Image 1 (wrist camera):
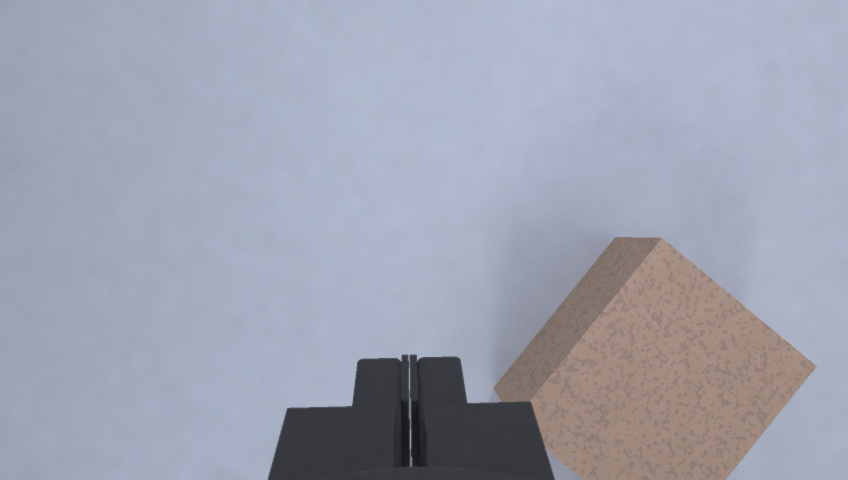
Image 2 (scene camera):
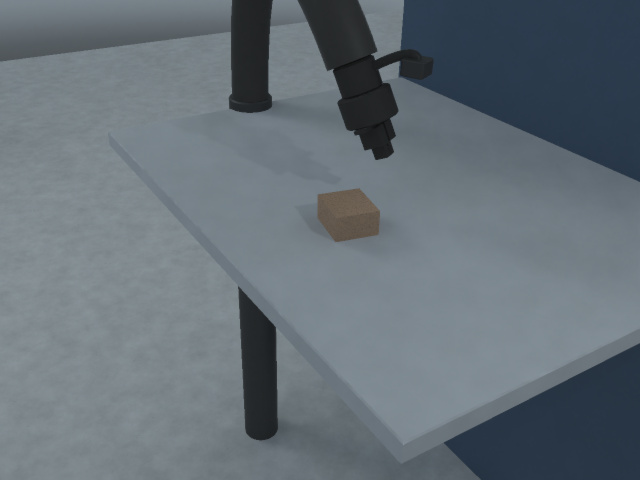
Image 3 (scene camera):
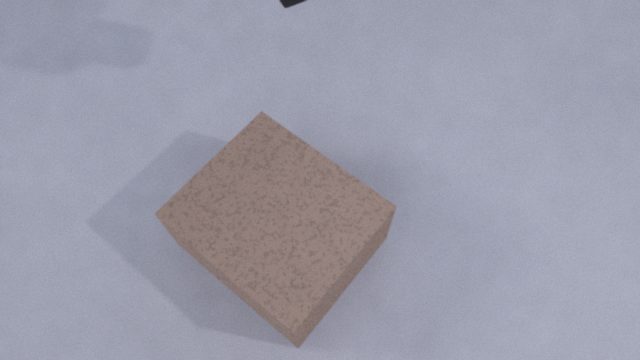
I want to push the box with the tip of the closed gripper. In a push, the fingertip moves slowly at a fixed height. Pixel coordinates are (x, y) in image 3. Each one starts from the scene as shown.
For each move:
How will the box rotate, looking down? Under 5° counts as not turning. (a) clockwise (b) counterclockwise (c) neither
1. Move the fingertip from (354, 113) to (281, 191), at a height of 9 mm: b
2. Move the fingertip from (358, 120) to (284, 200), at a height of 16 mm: b
